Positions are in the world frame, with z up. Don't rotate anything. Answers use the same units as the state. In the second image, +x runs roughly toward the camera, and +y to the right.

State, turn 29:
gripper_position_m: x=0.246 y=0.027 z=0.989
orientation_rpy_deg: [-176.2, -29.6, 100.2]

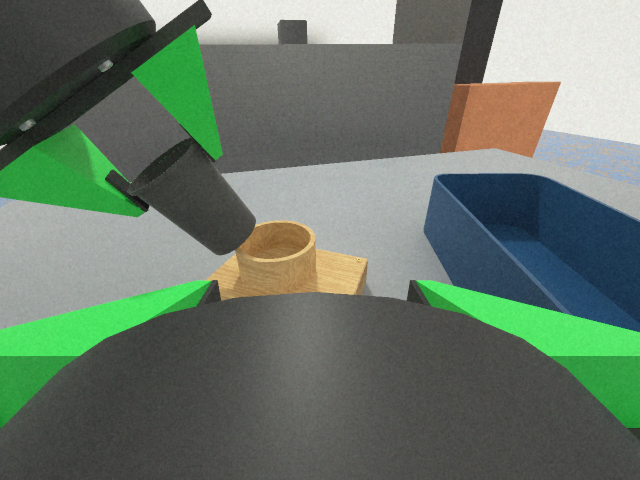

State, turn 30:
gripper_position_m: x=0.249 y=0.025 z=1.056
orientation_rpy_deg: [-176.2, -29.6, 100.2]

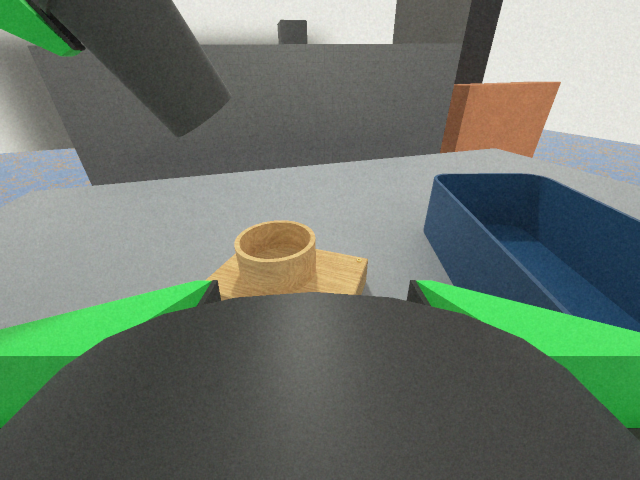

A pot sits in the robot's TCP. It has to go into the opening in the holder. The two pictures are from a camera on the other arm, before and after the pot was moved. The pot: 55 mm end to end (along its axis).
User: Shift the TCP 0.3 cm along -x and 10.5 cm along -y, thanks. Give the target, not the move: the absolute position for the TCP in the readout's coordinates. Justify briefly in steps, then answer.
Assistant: Now at x=0.249 y=0.025 z=1.056
Move by x=-0.003 y=-0.105 z=0.000
x: 0.249 - 0.003 = 0.246
y: 0.025 - 0.105 = -0.080
z: 1.056 + 0.000 = 1.056
Final answer: x=0.246 y=-0.080 z=1.056
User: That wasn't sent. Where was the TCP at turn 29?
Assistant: x=0.246 y=0.027 z=0.989
